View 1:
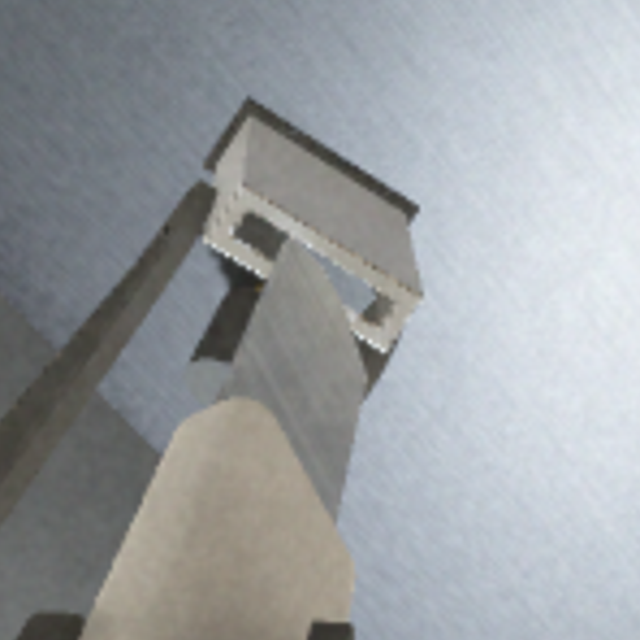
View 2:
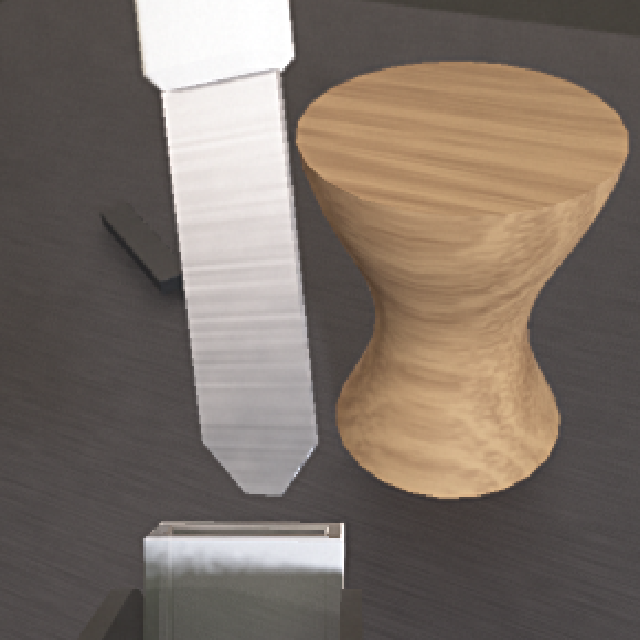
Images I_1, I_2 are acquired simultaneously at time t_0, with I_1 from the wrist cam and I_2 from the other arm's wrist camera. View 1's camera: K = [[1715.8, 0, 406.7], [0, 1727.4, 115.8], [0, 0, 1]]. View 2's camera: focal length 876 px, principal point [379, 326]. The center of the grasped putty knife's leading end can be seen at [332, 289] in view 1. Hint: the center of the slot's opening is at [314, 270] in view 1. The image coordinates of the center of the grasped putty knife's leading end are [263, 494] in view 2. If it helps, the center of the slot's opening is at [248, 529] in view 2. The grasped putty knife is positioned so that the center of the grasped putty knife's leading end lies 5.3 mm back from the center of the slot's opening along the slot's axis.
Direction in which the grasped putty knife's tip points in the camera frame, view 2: [0.09, 0.99, 0.10]
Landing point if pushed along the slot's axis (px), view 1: [331, 275]
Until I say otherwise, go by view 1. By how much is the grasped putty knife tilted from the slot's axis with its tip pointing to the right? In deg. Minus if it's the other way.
+7
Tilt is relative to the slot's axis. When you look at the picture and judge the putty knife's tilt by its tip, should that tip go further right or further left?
The tip should go further left.
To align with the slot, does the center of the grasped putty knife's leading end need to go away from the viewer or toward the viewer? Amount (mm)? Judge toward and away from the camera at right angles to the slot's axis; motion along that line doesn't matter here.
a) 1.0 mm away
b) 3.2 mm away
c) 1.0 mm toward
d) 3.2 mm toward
c
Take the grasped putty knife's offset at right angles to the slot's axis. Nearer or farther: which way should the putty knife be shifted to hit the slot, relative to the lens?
Nearer
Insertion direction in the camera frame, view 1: [-0.06, -0.23, 0.97]
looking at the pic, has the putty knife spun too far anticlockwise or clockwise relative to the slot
clockwise
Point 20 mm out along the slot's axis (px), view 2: [248, 397]
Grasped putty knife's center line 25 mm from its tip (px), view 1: [310, 360]
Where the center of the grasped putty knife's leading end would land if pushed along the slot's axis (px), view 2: [263, 528]
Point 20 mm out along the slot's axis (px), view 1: [316, 323]
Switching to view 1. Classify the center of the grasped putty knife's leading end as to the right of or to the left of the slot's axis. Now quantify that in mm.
2.1 mm right
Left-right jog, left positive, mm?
2.1 mm
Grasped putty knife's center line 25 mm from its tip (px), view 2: [246, 330]
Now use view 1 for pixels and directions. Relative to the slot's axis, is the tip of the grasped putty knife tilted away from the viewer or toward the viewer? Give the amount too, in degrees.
1 degree away
